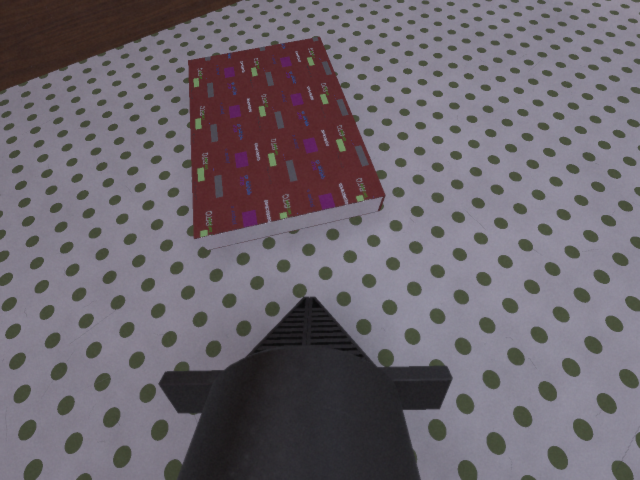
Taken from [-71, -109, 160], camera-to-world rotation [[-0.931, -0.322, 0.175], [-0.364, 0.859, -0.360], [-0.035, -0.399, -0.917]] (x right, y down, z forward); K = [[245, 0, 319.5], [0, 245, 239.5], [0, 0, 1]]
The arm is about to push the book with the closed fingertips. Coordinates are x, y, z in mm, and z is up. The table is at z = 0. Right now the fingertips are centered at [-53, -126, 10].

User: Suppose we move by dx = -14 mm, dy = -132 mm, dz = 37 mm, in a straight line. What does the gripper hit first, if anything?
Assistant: Nothing

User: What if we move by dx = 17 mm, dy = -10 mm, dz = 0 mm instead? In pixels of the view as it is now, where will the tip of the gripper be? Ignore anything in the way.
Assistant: [291, 280]

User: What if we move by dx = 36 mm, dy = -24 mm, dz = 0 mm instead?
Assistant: [273, 252]

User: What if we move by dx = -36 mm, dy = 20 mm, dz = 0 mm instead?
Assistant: [357, 365]

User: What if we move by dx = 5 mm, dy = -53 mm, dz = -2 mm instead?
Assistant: [332, 230]

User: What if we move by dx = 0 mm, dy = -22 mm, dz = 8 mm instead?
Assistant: [322, 270]

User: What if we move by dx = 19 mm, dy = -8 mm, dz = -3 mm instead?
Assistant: [287, 284]
